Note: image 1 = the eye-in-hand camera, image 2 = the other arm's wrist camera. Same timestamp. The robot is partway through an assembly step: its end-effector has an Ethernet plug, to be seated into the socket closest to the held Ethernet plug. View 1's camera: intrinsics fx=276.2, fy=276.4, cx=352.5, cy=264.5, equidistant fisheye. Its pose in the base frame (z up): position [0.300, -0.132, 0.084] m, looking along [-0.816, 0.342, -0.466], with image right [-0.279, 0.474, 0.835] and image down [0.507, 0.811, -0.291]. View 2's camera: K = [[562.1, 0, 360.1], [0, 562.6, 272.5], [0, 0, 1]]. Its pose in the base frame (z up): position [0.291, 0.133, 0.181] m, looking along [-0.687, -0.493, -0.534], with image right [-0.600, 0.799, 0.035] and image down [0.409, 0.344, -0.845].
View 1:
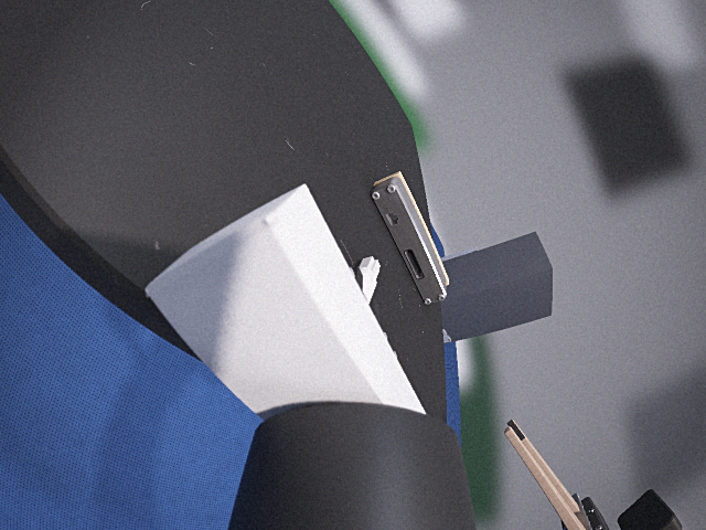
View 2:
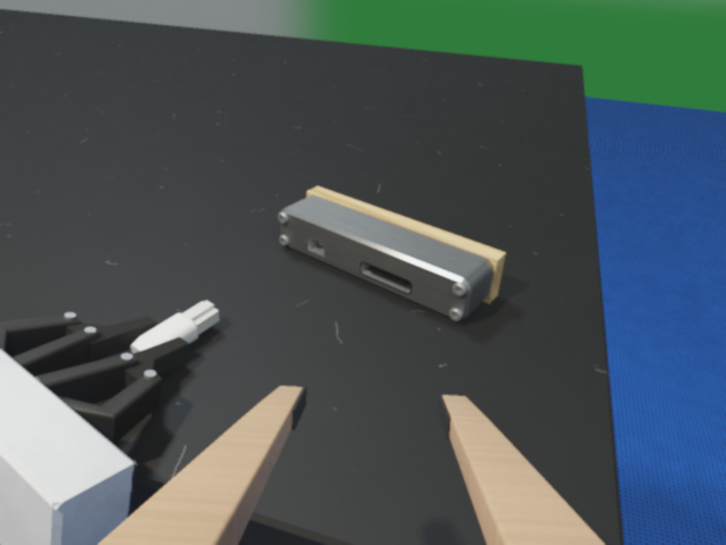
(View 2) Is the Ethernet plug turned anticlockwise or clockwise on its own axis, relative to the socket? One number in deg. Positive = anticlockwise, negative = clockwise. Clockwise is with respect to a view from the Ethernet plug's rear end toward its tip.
-4
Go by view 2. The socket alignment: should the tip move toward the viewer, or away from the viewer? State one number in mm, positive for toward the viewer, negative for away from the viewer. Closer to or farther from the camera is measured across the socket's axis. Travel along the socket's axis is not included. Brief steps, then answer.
View 2: tip at (211, 310), socket at (316, 248)
View 1: tip at (371, 264), socket at (392, 219)
Let g be the gap along the axis, d the offset away from view 2's camera, and s the offset downward in view 2
s ≈ 0.7 mm
In view 2 it looks 62.4 mm out along the axis: 0.76 g + 0.66 d = 62.4
In view 1 it looks -0.7 mm across the axis (right is positive): -1.0 d - 0.03 s = -0.7
Solving: g = 81.5 mm, d = 0.7 mm
Answer: 0.7
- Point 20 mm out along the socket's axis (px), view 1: (388, 227)
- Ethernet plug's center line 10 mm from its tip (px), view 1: (367, 272)
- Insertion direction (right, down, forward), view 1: [0.28, -0.51, 0.82]
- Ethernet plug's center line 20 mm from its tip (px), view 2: (180, 330)
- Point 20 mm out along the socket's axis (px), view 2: (293, 261)
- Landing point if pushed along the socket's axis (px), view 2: (316, 249)
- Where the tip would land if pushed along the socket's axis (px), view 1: (391, 219)
